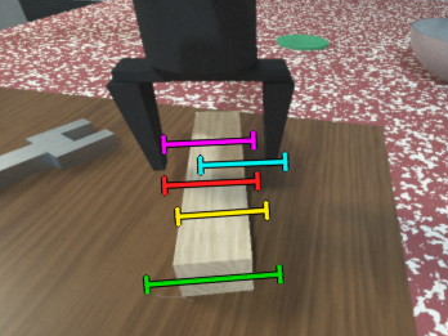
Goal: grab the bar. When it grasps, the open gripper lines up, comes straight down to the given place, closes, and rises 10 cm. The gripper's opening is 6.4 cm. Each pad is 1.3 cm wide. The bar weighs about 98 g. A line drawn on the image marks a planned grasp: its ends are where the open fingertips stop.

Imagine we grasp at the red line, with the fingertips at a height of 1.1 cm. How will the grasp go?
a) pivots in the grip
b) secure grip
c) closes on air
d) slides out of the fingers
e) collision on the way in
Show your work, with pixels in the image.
Open fingertips: [164, 185] and [257, 181]
Way in: clear.
The fingers overlap it by 1.4 cm from their tips.
Width at the pads: 3.6 cm
Once gripped, the pads press on it head-on.
Weight: about 98 g
Center of mass: [218, 180], 0.1 cm horizontally from the middle of where it's gripped
The pads can hold that.
Answer: b
